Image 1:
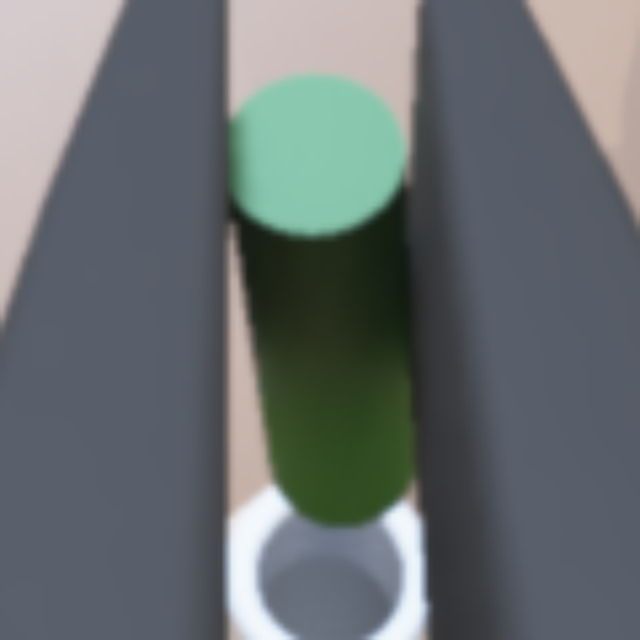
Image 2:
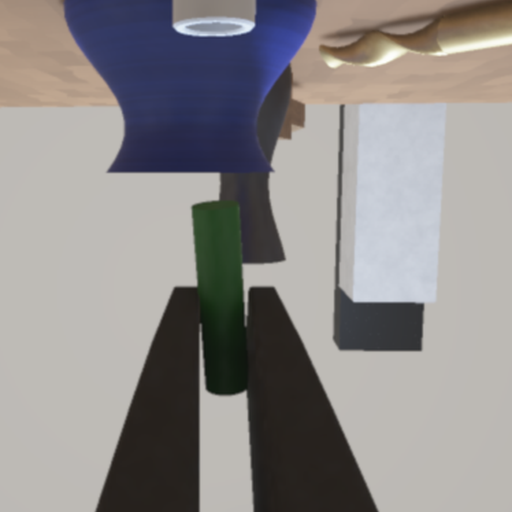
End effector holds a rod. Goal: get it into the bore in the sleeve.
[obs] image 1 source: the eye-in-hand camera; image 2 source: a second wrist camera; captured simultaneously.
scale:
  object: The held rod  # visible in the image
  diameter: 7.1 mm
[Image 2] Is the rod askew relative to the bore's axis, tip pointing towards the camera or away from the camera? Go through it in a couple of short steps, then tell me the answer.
If it were straight, the rod would be seen about 93° from end-on
It's seen about 101° from end-on
Its rear end leans 101 - 93 = 8° away from the camera, so its tip points towards the camera
Final answer: Towards

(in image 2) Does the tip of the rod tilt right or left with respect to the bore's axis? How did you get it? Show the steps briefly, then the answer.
Tip at [215, 204]
20 mm back along its center line: [223, 330]
If it were straight, that would be at [214, 336]
The difference has a component of 8.9 px right
At about 6.46 px/mm, that's 8.9 / 6.46 = 1.4 mm
Its rear end leans asin(1.4 / 20) = 4° that way, so its tip points left
Final answer: Left
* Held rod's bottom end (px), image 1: [343, 458]
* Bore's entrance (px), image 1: [331, 574]
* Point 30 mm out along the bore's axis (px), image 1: [351, 425]
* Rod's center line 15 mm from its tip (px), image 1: [329, 318]
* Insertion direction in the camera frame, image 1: [0.02, 0.42, 0.91]
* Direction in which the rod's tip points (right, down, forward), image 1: [0.09, 0.54, 0.84]
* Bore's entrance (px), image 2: [214, 28]
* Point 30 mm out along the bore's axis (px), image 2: [213, 238]
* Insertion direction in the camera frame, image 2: [0.00, -0.99, -0.16]
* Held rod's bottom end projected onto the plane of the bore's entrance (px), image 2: [215, 28]
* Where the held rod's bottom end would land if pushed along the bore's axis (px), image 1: [327, 577]
